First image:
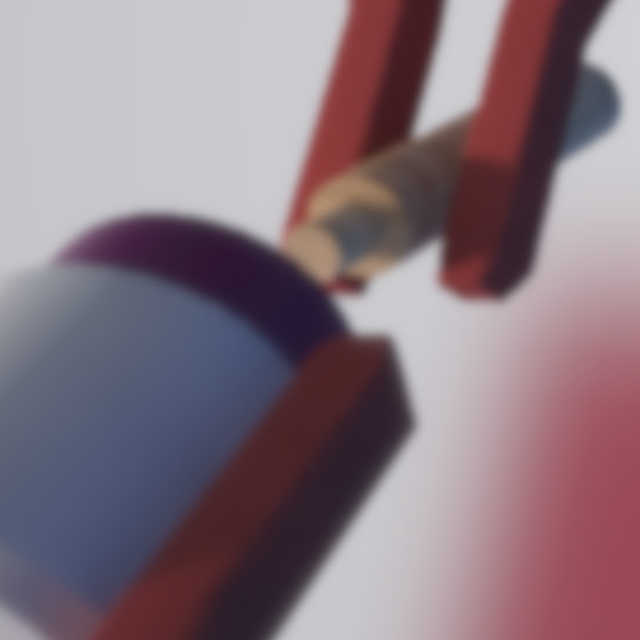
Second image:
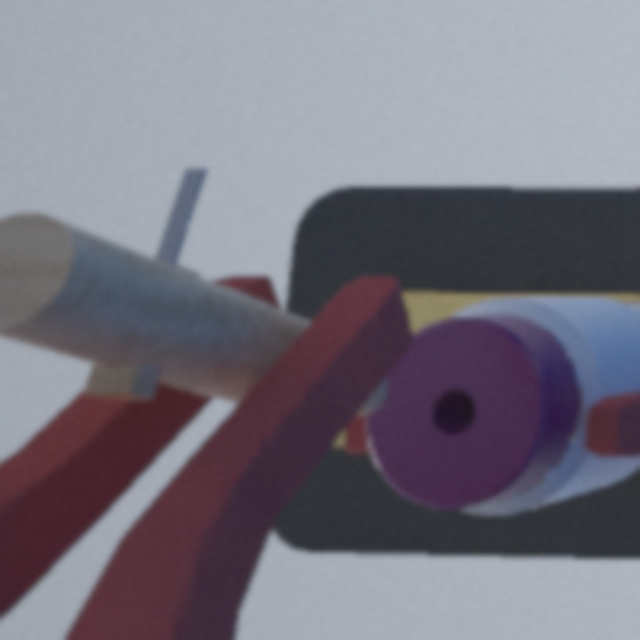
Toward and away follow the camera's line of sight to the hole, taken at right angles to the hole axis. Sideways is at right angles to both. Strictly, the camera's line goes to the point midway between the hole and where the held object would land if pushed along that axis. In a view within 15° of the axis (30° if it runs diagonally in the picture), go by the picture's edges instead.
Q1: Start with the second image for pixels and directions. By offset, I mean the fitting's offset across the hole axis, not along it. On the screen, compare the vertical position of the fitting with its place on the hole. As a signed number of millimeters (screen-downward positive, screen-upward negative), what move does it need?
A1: +2.4 mm
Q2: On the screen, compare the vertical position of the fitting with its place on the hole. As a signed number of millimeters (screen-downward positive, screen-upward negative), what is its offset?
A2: -2.4 mm
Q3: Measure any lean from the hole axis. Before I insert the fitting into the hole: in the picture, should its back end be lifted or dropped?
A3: Dropped
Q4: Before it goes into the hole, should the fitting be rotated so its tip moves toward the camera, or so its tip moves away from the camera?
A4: It should be rotated so its tip moves toward the camera.
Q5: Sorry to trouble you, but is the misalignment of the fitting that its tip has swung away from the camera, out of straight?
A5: Yes
